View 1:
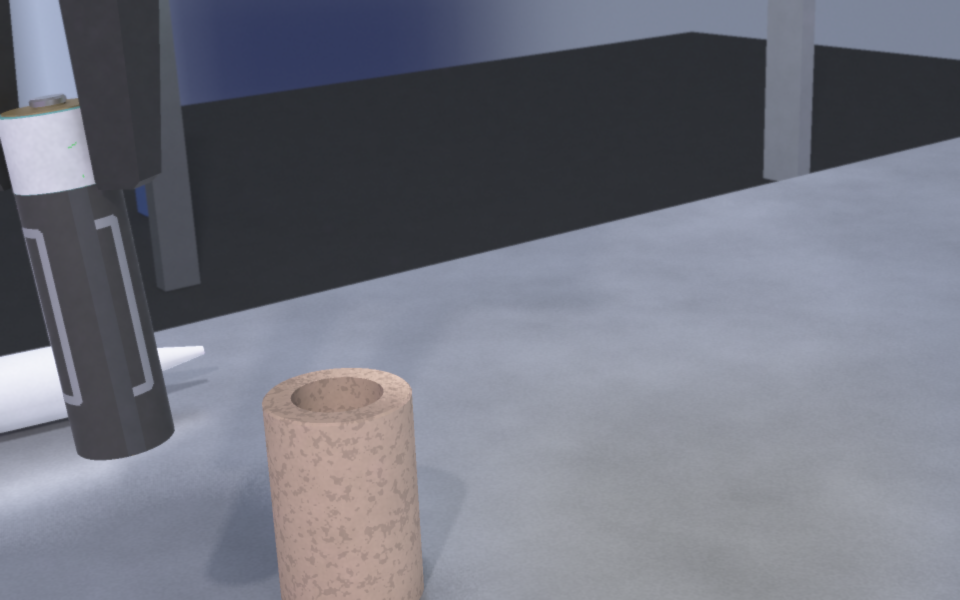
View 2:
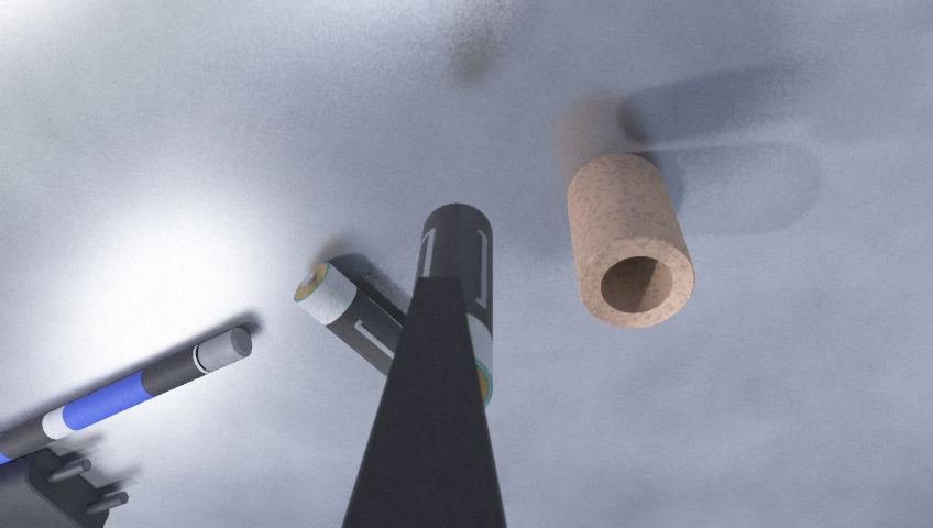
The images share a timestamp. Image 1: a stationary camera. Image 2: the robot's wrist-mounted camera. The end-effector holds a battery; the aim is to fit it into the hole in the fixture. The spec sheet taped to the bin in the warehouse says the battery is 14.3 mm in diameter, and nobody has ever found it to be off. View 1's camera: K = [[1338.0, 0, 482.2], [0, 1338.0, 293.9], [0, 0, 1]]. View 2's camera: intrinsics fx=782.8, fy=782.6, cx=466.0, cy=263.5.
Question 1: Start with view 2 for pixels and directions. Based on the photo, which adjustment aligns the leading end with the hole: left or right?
right
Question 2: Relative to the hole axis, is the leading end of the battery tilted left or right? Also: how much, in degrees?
left, 1°
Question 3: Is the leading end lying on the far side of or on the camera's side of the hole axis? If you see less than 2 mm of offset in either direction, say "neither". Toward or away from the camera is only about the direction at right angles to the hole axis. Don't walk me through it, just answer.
camera's side
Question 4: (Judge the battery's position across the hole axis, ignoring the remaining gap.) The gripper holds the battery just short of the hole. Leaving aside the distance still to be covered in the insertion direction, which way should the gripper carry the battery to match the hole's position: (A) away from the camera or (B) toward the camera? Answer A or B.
A
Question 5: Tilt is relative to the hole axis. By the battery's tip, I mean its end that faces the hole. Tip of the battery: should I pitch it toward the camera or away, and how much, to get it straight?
Toward, 6°
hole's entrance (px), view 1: [337, 394]
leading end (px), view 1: [126, 442]
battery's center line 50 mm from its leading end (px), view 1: [49, 106]
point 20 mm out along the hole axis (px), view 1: [328, 284]
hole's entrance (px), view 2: [636, 285]
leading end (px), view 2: [457, 233]
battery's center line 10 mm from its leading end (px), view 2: [455, 257]
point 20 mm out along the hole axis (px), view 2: [650, 345]
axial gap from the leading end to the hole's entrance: 0.0074 m
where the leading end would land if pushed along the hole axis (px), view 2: [459, 214]
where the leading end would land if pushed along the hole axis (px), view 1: [132, 487]
